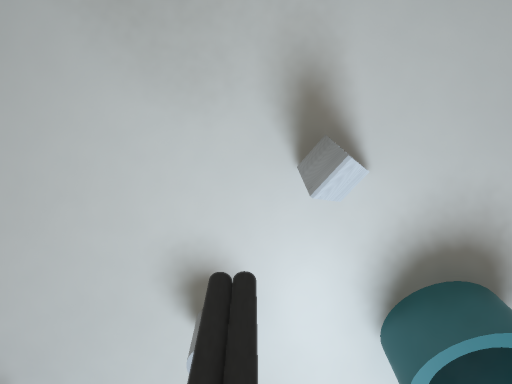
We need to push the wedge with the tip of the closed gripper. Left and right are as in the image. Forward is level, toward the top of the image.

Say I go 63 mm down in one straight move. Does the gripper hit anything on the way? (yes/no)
no
